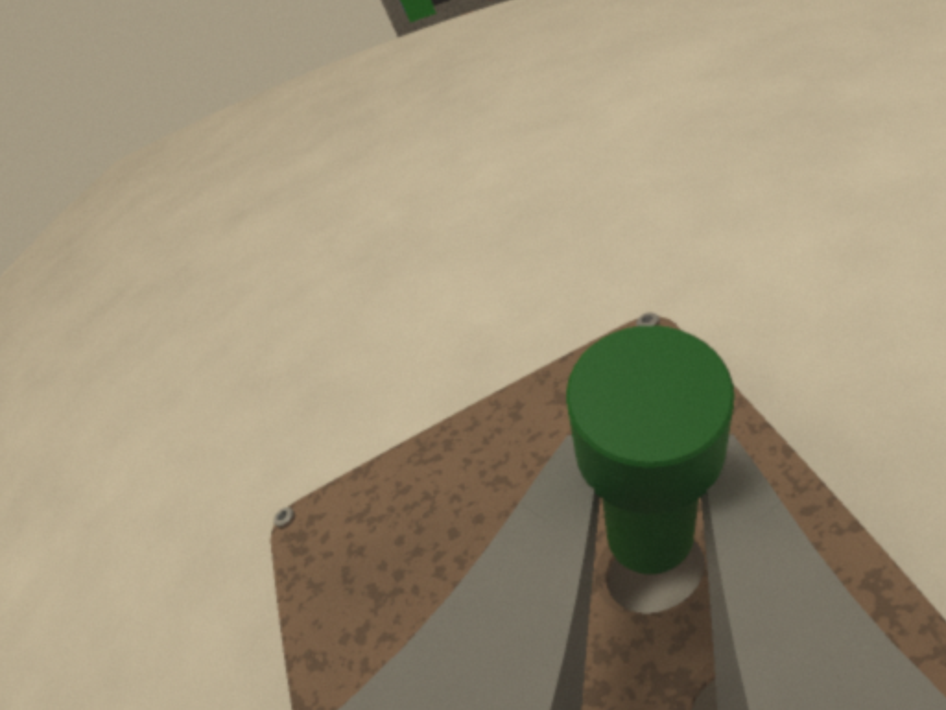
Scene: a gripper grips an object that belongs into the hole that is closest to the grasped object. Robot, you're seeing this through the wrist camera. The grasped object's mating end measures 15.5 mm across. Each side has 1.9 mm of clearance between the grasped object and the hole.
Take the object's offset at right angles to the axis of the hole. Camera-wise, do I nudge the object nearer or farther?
farther

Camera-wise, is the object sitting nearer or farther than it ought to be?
nearer

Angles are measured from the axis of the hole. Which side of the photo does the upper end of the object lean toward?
The right.

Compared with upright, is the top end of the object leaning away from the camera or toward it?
toward

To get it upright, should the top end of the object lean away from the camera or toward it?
away

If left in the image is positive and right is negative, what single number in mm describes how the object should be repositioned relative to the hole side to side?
+1.8 mm
